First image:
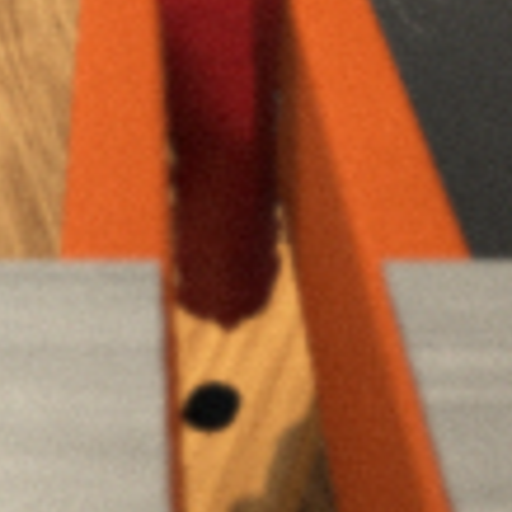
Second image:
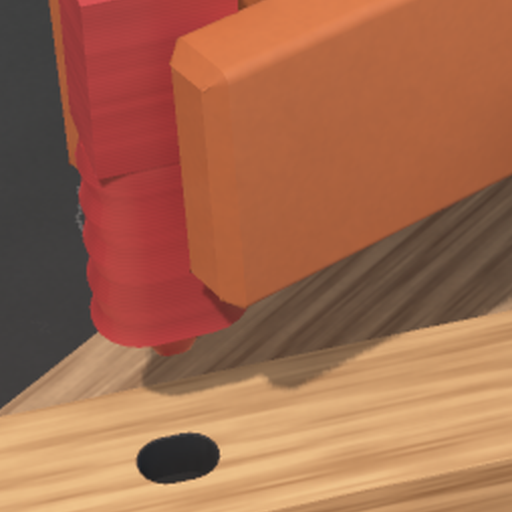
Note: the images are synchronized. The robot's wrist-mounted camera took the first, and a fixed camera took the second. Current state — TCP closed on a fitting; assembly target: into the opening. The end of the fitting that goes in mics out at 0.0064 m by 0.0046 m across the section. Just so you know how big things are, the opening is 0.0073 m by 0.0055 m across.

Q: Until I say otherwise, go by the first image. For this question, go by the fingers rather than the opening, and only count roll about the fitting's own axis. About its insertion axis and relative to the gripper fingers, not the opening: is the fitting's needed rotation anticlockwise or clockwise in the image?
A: anticlockwise

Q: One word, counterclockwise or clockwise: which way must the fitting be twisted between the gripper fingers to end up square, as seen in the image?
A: counterclockwise

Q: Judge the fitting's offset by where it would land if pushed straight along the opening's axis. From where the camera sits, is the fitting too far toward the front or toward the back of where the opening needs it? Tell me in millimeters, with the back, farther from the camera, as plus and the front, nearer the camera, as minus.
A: -2 mm

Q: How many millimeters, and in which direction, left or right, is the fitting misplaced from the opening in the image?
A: 2 mm, right

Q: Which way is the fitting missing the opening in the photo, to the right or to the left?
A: It's missing it to the right.
